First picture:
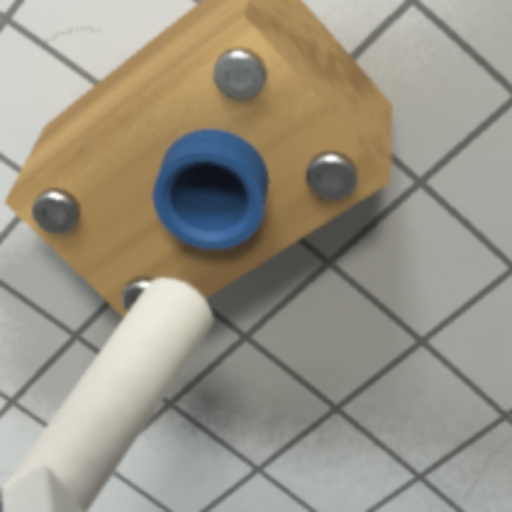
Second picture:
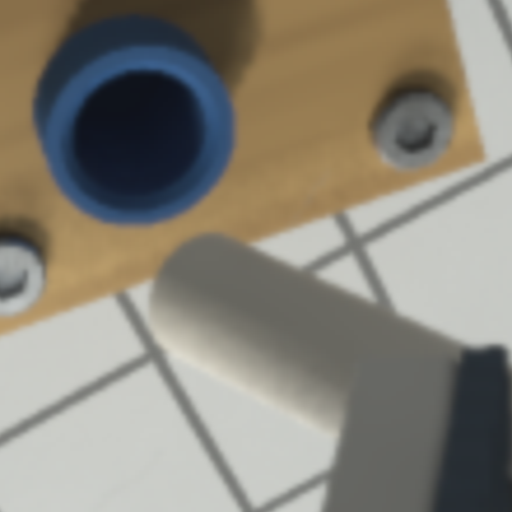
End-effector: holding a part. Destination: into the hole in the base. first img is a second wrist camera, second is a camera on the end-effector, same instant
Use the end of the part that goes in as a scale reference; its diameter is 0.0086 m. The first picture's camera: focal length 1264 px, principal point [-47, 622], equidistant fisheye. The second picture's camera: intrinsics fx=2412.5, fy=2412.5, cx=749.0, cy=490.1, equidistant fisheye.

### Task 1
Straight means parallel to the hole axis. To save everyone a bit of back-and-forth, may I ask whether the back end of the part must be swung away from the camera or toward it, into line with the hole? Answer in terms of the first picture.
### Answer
Toward

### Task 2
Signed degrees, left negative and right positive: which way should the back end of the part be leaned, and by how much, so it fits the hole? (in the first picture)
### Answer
+16°

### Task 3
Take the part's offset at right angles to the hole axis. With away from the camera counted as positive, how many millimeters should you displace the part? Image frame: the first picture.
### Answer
1.1 mm

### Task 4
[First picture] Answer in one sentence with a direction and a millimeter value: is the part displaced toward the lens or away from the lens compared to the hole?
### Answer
It is displaced 1.1 mm toward the lens.

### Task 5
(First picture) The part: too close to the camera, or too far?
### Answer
Too close
